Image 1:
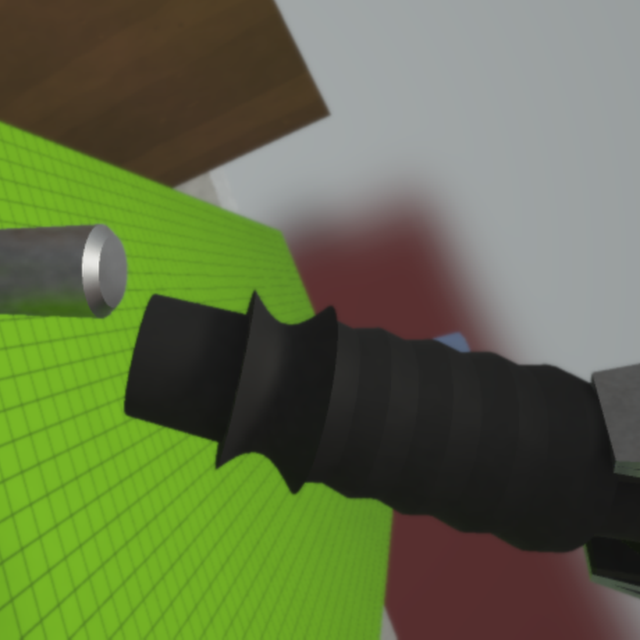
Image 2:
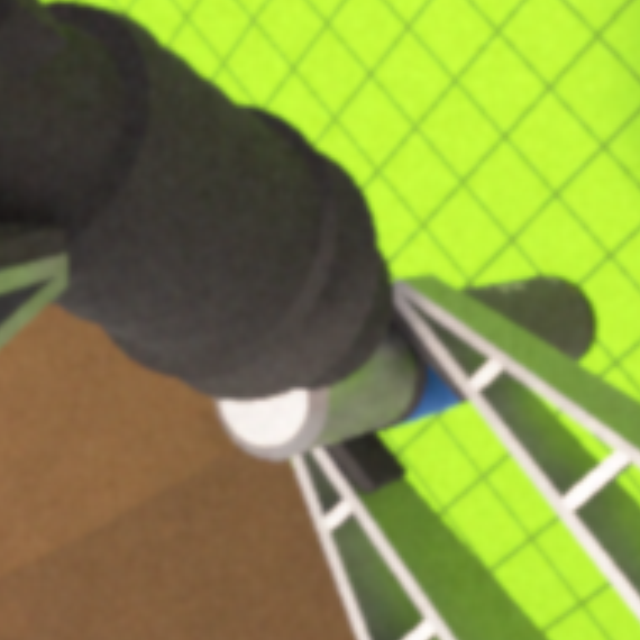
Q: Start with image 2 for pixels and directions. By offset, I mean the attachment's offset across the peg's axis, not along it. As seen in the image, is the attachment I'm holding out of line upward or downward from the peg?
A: upward
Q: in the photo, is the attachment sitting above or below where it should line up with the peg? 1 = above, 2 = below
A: 1
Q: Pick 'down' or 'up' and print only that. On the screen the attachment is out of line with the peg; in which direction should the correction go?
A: down
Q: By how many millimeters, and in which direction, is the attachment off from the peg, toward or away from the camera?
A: 11 mm toward the camera
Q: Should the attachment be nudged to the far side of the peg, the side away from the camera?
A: Yes
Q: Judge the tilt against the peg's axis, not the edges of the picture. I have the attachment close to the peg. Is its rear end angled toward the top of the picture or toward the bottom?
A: Top
